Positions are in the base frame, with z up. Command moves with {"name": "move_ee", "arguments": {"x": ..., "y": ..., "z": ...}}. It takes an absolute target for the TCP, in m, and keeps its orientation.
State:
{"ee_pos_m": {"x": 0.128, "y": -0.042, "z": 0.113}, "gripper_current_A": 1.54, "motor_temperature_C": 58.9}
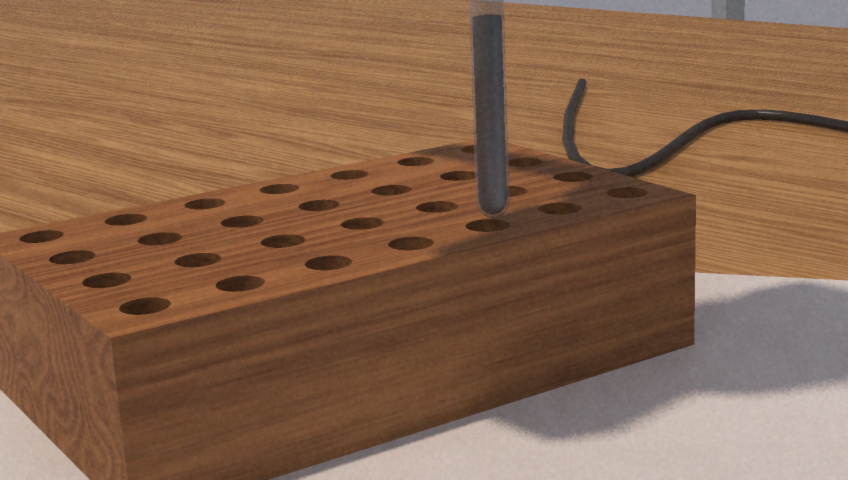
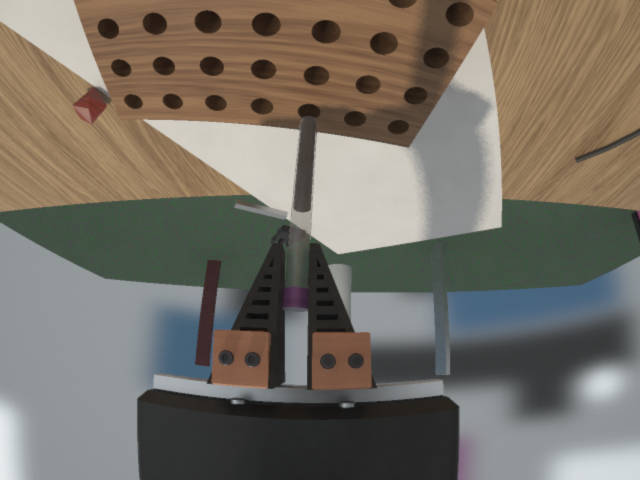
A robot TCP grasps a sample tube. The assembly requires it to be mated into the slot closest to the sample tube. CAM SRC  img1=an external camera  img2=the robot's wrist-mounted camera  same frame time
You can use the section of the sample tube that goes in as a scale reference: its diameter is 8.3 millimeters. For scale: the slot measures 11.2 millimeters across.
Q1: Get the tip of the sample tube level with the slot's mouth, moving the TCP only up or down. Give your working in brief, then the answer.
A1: Now at {"x": 0.128, "y": -0.042, "z": 0.113}
Move by {"x": 0.000, "y": 0.000, "z": -0.003}
x: 0.128 + 0.000 = 0.128
y: -0.042 + 0.000 = -0.042
z: 0.113 - 0.003 = 0.110
=> {"name": "move_ee", "arguments": {"x": 0.128, "y": -0.042, "z": 0.110}}
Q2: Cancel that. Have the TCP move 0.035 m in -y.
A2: {"name": "move_ee", "arguments": {"x": 0.128, "y": -0.077, "z": 0.113}}
